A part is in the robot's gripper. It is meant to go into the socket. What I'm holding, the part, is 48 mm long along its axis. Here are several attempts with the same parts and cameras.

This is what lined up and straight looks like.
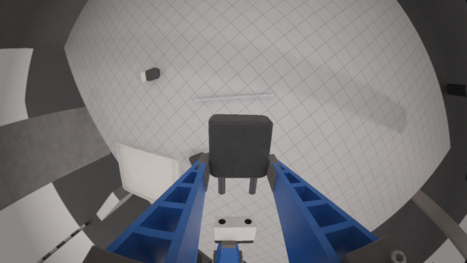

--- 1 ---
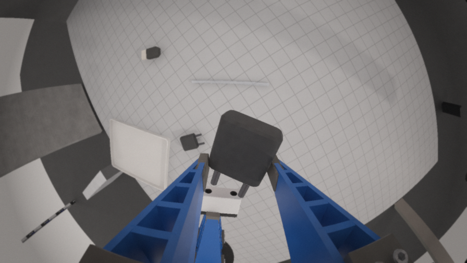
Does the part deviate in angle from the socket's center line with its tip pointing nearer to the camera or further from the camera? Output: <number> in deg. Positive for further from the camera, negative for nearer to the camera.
4

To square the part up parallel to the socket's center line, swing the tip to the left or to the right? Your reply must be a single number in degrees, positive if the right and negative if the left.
9

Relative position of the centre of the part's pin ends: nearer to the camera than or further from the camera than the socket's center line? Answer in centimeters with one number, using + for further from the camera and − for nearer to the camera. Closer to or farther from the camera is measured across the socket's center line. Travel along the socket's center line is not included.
-1.23

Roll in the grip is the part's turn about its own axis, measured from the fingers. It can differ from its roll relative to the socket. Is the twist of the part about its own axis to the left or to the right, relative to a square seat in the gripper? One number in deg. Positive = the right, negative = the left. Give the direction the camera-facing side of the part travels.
-18
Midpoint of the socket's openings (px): (221, 192)
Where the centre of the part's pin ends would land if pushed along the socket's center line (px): (224, 204)

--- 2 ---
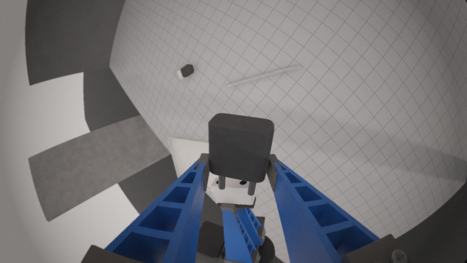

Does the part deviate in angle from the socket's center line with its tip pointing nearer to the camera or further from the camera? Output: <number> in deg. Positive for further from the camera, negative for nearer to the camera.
8

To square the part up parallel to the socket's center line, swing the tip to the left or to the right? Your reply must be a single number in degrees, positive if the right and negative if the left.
14

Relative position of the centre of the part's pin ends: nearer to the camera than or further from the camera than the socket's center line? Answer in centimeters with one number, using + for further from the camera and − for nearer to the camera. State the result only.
-1.77

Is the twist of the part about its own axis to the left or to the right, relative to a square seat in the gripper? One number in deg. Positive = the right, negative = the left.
-15
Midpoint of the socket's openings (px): (231, 182)
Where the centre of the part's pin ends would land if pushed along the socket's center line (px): (237, 196)

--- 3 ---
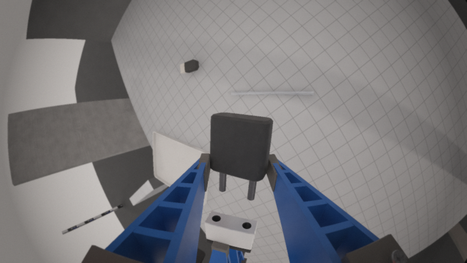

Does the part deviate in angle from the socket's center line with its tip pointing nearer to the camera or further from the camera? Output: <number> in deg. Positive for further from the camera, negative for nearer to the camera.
-5

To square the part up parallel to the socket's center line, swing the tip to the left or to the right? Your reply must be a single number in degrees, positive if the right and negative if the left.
1

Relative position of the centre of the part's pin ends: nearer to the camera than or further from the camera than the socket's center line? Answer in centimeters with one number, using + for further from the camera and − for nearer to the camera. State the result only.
1.23

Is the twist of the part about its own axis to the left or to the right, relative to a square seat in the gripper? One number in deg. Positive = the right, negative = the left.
-26
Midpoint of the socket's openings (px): (231, 222)
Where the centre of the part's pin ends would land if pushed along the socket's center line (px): (235, 208)

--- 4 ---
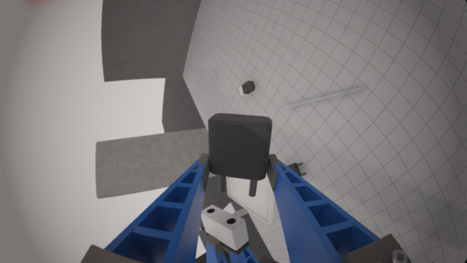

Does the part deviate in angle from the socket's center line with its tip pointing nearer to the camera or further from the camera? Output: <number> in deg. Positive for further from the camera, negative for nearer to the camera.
13

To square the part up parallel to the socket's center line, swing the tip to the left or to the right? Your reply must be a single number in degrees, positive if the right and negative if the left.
10

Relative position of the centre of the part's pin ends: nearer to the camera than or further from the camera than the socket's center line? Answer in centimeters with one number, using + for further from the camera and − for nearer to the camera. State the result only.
0.73

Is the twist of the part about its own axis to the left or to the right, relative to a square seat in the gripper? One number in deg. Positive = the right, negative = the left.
-13
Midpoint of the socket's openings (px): (220, 215)
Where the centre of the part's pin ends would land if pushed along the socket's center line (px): (239, 205)

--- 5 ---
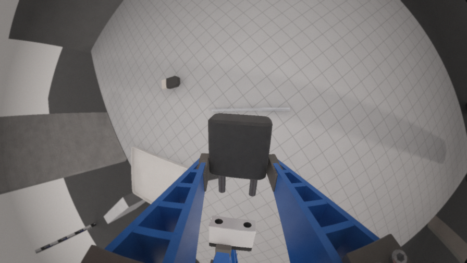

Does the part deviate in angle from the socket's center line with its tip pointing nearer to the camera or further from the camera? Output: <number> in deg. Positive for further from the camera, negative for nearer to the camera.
7

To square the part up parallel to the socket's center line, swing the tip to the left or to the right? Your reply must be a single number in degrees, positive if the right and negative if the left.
-2

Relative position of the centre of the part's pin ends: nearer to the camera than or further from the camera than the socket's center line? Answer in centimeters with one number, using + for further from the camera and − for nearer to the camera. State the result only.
0.58

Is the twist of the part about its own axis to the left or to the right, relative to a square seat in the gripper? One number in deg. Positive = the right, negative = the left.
-10
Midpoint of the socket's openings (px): (233, 223)
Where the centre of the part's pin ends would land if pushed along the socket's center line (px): (234, 217)

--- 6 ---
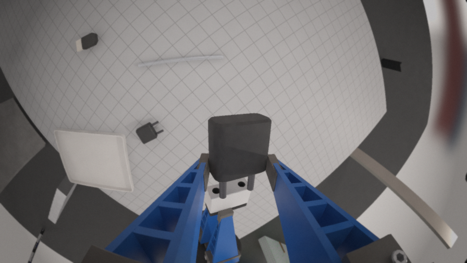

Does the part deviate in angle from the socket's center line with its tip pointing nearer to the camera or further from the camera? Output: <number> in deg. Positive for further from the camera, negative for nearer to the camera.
-9

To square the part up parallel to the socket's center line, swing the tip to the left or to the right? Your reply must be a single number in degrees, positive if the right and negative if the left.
-7

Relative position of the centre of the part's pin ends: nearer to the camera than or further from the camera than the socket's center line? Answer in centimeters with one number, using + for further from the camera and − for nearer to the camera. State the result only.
-0.83

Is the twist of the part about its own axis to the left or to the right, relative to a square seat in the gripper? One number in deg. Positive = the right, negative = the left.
24
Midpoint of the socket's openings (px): (229, 187)
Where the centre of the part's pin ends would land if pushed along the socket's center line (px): (235, 198)

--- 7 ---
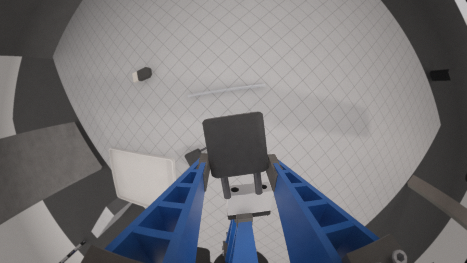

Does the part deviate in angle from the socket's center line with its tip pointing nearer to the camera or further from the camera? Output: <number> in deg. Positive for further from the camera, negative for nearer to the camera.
-8

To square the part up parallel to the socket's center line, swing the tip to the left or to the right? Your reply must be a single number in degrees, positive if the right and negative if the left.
-7

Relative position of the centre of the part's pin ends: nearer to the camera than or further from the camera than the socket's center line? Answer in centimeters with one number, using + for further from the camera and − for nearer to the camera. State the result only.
-1.03

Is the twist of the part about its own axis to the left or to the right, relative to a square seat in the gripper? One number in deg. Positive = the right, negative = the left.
-1
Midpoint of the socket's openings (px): (249, 188)
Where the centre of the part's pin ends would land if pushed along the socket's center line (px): (243, 197)
